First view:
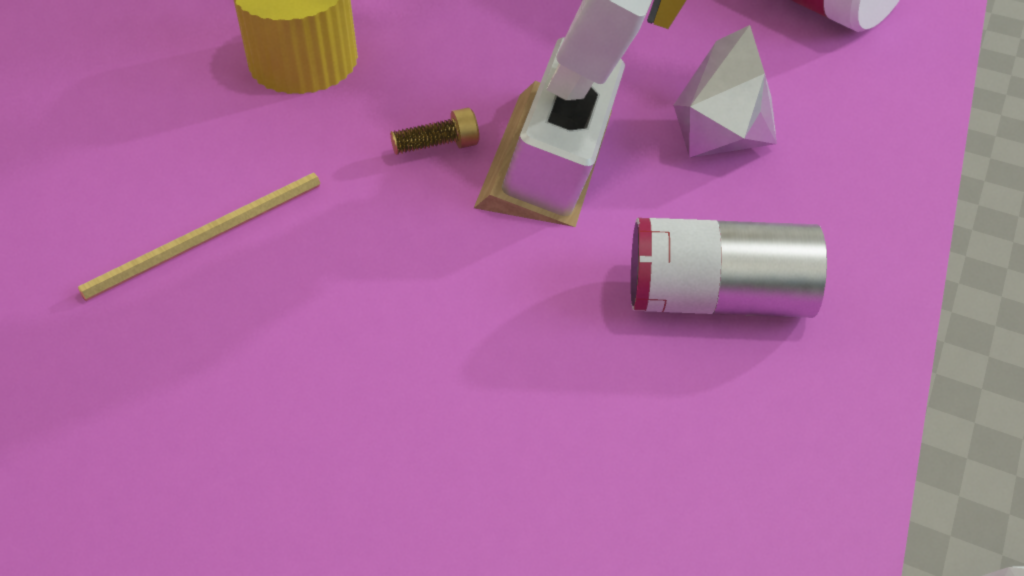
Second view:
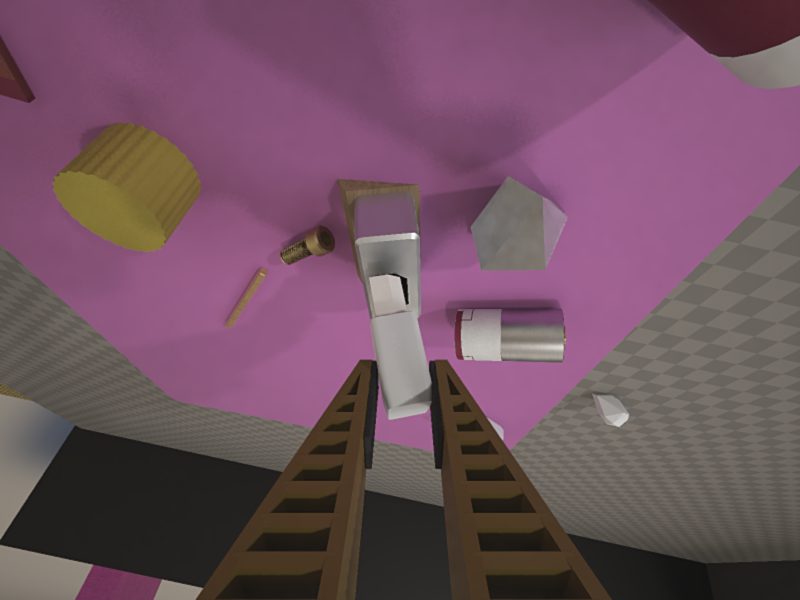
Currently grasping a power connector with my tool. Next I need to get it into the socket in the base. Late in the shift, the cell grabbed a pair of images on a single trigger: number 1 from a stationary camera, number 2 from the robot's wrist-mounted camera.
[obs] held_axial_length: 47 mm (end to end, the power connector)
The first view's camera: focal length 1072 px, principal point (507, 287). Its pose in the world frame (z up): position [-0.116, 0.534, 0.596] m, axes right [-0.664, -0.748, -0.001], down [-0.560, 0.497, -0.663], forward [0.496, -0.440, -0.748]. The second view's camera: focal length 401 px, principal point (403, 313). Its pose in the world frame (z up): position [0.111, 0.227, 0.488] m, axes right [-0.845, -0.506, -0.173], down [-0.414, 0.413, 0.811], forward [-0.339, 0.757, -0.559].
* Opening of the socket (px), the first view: (574, 104)
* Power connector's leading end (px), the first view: (575, 70)
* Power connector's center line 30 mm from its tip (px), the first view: (611, 10)
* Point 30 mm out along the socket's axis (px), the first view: (605, 26)
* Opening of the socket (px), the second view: (393, 292)
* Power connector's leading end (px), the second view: (384, 289)
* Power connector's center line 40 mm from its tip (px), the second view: (405, 391)
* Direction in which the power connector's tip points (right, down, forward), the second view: [-0.19, -0.91, 0.37]
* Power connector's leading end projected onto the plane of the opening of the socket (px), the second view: (384, 279)
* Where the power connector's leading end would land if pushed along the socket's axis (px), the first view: (571, 82)
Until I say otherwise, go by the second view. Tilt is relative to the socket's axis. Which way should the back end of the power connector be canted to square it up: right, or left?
It should be canted left.
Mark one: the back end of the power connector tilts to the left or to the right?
right
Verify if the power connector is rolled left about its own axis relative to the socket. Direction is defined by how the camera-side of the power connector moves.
No
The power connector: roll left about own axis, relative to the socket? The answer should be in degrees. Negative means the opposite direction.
-3
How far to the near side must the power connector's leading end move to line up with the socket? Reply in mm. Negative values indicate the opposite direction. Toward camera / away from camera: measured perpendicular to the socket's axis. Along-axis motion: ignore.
-9
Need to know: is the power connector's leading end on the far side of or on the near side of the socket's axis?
Near side
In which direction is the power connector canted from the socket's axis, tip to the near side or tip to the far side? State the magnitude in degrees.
Near side, 13°
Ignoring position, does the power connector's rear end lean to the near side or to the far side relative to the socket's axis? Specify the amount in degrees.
Far side, 13°
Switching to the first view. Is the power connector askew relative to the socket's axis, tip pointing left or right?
Left
